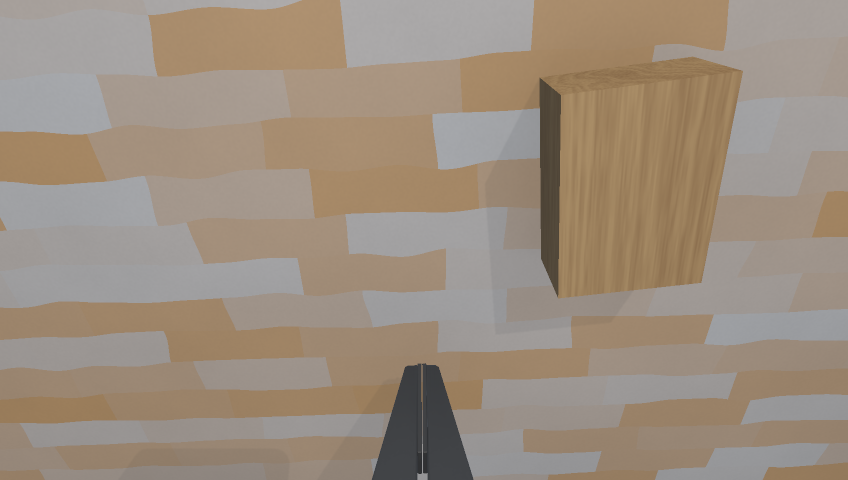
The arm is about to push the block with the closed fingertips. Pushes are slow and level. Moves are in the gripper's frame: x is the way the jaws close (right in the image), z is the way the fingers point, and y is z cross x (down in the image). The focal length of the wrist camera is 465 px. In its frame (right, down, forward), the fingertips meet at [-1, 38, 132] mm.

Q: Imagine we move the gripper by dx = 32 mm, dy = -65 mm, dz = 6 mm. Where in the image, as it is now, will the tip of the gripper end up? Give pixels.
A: [567, 151]

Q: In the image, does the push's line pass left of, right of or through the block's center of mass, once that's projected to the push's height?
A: Left of it

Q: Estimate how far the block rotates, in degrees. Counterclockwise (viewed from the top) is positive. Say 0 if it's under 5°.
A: -14

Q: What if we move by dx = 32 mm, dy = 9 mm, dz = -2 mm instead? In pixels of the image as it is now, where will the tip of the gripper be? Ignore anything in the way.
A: [531, 398]
